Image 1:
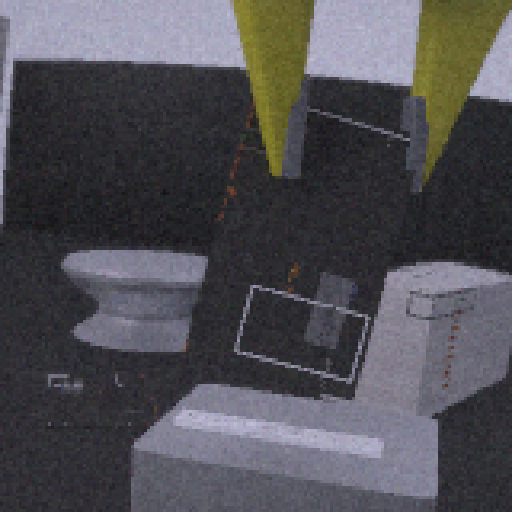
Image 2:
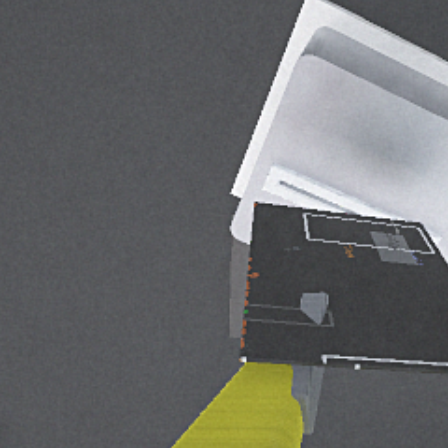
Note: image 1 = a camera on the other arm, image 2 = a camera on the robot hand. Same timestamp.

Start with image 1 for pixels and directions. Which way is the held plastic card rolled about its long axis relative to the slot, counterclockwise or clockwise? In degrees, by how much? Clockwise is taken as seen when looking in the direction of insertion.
14° counterclockwise

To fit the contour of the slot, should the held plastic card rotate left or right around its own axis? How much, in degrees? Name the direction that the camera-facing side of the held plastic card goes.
14° left

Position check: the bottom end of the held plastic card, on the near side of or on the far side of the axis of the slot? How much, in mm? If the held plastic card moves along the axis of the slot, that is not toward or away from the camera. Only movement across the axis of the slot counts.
6.7 mm to the far side

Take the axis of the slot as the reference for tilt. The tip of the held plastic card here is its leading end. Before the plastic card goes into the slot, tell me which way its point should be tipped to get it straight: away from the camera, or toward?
Away

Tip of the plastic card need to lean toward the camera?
No

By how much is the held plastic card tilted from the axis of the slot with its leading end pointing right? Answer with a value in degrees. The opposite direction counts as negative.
-9

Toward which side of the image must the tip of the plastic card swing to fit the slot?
Right

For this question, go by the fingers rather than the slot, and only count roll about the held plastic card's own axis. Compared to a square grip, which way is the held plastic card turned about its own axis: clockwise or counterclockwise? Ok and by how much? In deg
13° clockwise

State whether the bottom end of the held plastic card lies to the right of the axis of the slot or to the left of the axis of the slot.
left
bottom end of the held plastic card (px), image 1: (268, 379)
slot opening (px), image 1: (279, 428)
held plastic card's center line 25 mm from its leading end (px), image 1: (289, 299)
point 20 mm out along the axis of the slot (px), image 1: (286, 364)
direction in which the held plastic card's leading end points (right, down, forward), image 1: [-0.26, 0.96, 0.09]
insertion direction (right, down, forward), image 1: [-0.12, 0.94, 0.31]
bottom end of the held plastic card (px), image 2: (340, 213)
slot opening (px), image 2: (353, 214)
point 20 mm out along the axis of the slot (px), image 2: (348, 246)
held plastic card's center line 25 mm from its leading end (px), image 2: (349, 243)
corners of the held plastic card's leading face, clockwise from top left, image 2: (259, 201), (417, 222), (416, 224), (258, 204)
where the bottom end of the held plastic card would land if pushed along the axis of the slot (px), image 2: (344, 194)
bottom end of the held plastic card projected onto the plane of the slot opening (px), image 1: (264, 420)
